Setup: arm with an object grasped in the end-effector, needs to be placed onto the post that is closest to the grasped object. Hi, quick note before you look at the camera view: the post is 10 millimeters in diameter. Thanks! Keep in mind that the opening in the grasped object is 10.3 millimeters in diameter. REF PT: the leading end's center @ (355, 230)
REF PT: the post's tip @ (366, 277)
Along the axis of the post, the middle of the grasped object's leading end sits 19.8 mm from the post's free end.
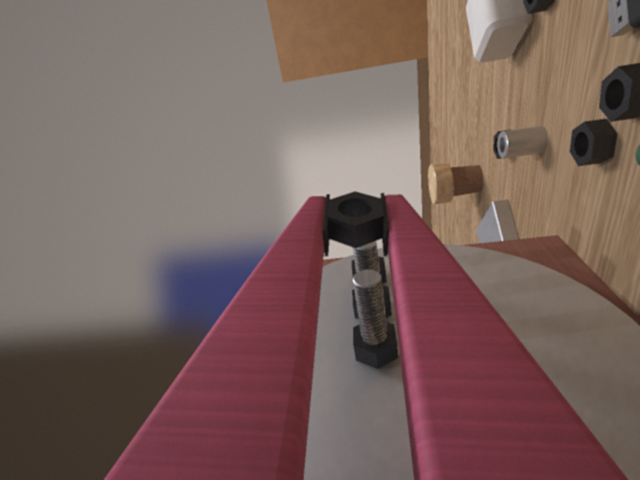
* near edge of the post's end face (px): (368, 286)
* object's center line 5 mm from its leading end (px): (355, 217)
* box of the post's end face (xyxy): [353, 269, 381, 286]
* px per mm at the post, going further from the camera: 1.8
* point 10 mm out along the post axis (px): (363, 253)
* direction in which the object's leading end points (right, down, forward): [0.07, 0.79, 0.62]
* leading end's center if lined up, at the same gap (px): (360, 226)
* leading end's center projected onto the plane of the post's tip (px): (362, 281)
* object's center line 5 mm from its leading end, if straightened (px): (353, 216)

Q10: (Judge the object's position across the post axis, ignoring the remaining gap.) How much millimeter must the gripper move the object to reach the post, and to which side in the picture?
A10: 1.7 mm to the right

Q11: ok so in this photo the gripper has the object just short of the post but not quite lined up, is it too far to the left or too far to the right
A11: too far to the left

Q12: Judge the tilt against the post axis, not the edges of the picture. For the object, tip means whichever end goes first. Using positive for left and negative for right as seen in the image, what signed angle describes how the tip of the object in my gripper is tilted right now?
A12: 6°

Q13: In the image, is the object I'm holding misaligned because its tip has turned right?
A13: No

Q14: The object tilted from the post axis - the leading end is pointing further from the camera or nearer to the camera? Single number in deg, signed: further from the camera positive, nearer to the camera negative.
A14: 7

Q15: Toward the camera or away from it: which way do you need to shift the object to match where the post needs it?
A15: Away
